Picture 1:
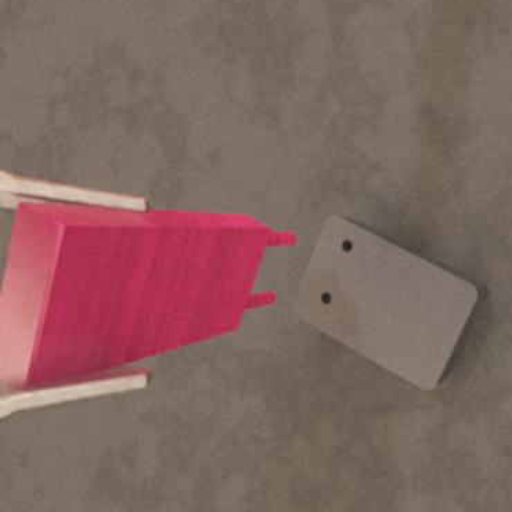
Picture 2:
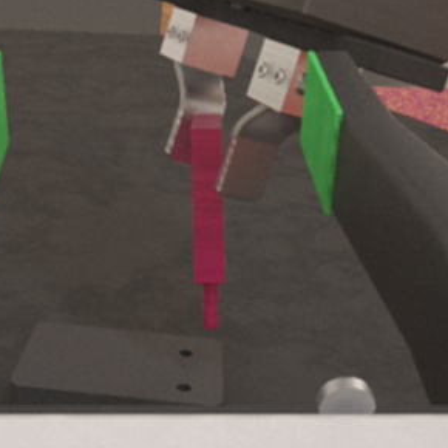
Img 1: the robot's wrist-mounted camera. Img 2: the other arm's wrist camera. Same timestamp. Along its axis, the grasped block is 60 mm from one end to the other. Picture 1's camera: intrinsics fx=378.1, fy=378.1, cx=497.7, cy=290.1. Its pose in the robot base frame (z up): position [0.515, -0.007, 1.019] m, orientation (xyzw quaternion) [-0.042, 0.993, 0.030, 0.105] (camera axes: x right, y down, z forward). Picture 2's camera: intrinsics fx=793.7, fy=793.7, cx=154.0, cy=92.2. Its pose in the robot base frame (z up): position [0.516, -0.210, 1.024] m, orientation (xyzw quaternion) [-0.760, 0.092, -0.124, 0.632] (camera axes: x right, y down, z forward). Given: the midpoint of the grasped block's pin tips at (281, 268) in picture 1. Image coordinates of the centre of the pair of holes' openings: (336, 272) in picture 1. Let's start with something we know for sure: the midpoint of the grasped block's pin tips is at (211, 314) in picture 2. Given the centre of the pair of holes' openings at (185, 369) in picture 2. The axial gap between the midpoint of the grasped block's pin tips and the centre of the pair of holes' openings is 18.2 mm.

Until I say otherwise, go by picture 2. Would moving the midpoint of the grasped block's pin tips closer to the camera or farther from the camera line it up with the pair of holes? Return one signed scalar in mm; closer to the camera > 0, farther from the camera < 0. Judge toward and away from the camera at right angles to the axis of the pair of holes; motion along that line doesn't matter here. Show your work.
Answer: Picture 2: tip at (211, 314), pair of holes at (185, 369)
Picture 1: tip at (281, 268), pair of holes at (336, 272)
Let g be the gap along the axis, d the offset away from picture 2's camera, and s the offset to the right in picture 2
s ≈ 6.6 mm
In picture 2 it looks 16.8 mm out along the axis: 0.88 g + 0.48 d - 0.01 s = 16.8
In picture 1 it looks -1.4 mm across the axis (down is positive): 0.89 d - 0.46 s = -1.4
Solving: g = 18.2 mm, d = 1.8 mm
Answer: 1.8

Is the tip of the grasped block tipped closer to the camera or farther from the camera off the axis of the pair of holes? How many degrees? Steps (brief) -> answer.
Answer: Tip at (211, 314)
50 mm back along its center line: (207, 152)
If it were straight, that would be at (225, 155)
The difference has a component of 2.4 px farther from the camera
At about 0.81 px/mm, that's 2.4 / 0.81 = 3.0 mm
Its rear end leans asin(3.0 / 50) = 3° that way, so its tip points closer to the camera
Answer: 3° closer

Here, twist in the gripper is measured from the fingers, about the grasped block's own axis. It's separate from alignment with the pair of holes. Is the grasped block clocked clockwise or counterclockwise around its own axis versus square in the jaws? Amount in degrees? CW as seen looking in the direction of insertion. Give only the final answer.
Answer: 27° clockwise

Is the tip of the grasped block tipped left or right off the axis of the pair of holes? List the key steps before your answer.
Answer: Tip at (211, 314)
50 mm back along its center line: (207, 152)
If it were straight, that would be at (225, 155)
The difference has a component of 18.1 px left
At about 3.38 px/mm, that's 18.1 / 3.38 = 5.4 mm
Its rear end leans asin(5.4 / 50) = 6° that way, so its tip points right
Answer: Right

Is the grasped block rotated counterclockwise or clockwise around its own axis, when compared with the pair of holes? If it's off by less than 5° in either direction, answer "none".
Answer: none

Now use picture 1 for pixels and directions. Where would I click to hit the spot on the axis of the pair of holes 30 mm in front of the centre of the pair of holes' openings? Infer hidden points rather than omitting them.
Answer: (269, 272)

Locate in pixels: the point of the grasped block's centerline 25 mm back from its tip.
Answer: (211, 277)

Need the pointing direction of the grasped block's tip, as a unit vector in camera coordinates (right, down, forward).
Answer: [0.14, -0.15, 0.98]

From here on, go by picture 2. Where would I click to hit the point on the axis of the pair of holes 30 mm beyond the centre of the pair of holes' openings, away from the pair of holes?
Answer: (192, 278)

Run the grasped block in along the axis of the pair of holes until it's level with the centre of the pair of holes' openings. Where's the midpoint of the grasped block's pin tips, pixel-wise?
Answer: (206, 369)

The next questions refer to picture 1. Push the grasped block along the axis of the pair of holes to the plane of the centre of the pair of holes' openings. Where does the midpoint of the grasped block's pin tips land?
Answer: (319, 268)

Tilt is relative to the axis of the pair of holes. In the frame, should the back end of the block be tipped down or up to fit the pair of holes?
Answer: up

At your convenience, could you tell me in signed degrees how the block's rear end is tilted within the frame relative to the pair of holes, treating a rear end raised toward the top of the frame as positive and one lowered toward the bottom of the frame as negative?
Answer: -6°
